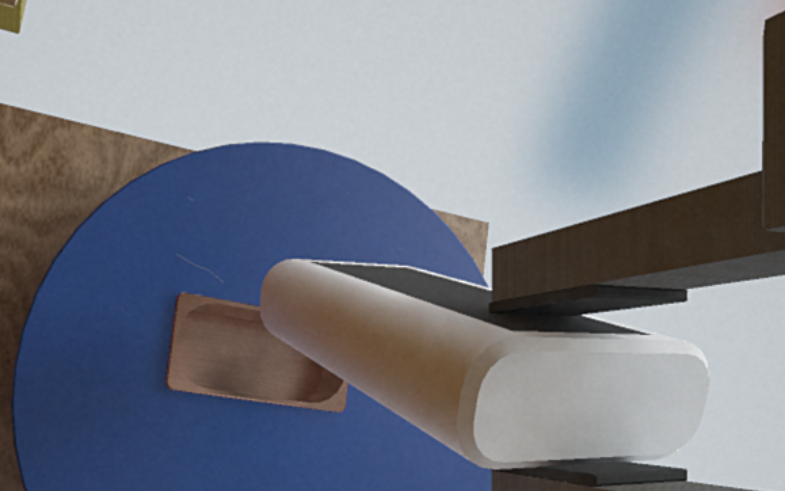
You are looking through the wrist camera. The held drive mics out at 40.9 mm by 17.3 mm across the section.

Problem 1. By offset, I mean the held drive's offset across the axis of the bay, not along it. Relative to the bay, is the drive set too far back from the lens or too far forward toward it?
Too far back from the lens, 12.0 mm.

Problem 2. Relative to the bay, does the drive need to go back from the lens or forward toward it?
Forward toward the lens, 12.0 mm.

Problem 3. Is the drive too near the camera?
No

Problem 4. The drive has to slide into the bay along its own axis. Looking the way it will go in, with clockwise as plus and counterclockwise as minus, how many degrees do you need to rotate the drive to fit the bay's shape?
+7.9°

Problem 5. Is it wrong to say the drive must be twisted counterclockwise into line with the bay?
Yes

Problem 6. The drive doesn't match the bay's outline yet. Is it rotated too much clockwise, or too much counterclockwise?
It's rotated too much counterclockwise.

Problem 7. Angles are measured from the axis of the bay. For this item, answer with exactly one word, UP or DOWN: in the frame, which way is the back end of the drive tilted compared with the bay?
DOWN

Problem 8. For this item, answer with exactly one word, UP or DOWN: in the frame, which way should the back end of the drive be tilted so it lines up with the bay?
UP

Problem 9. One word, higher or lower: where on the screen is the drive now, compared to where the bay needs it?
higher

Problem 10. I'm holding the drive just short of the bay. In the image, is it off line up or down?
up
